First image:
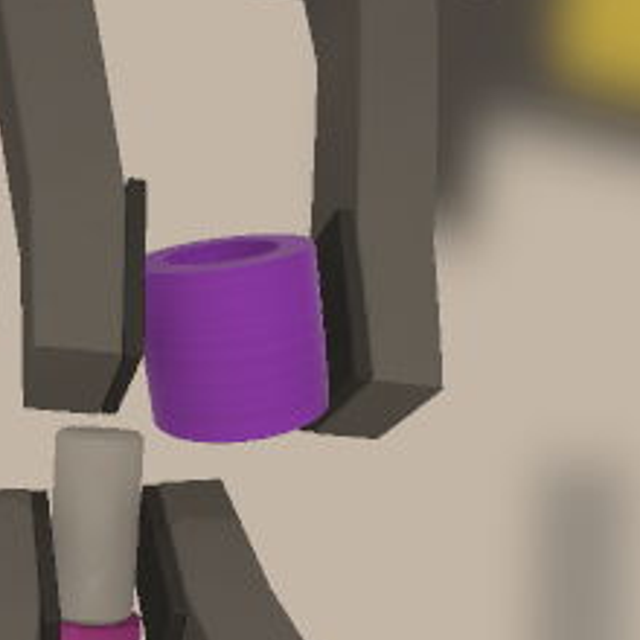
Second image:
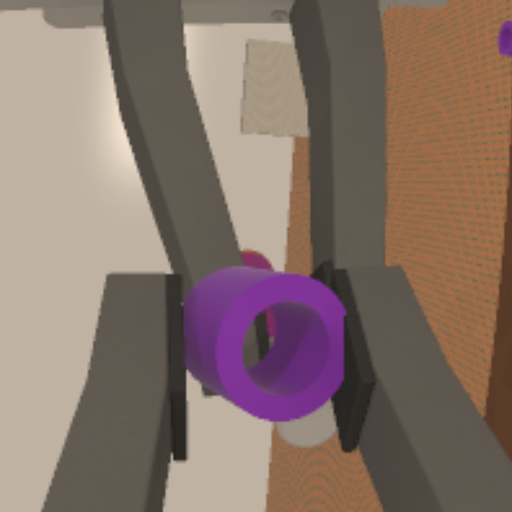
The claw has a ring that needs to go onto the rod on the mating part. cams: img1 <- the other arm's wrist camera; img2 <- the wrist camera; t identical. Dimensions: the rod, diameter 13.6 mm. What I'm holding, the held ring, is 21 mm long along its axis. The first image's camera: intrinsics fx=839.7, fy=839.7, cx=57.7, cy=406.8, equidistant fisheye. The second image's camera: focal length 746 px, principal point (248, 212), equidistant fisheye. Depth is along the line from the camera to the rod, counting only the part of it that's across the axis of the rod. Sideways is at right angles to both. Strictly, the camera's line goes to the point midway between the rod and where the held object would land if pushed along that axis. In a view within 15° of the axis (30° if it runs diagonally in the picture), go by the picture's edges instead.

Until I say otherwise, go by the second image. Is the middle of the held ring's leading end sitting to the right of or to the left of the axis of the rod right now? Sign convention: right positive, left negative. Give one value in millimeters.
-6

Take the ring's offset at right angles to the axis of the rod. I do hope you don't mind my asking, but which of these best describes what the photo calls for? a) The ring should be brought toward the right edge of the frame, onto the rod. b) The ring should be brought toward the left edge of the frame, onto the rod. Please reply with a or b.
a

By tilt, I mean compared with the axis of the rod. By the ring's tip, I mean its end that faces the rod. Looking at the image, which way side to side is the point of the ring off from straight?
Left

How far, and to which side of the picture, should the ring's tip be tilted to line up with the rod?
18° to the right

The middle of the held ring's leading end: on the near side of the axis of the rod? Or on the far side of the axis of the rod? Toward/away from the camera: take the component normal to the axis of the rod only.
Near side

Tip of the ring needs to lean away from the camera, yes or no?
No

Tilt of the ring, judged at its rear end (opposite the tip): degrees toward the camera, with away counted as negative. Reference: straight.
9°
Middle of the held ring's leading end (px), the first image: (241, 408)
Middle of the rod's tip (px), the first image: (100, 430)
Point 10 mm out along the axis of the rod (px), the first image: (103, 364)
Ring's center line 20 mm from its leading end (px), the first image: (221, 255)
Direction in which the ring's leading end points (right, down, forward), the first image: [0.18, 0.93, 0.31]
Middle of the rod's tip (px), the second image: (310, 421)
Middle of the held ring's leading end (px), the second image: (237, 330)
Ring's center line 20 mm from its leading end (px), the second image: (285, 348)
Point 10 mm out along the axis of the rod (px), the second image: (322, 447)
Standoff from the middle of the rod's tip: 5 mm
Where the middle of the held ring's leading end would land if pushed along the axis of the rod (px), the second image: (233, 319)
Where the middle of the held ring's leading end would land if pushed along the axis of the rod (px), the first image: (238, 450)

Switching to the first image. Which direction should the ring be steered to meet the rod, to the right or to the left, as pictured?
It should be steered to the left.

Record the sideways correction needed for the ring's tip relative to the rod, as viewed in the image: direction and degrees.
Left, 11°

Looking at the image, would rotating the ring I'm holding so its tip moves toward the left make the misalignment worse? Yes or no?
No
